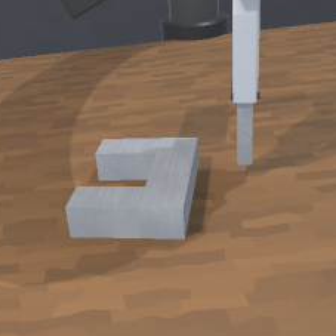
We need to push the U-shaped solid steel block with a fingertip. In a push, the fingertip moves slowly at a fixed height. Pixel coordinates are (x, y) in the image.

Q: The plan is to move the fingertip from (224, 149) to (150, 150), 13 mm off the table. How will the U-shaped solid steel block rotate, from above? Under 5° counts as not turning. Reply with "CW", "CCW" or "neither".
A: CCW
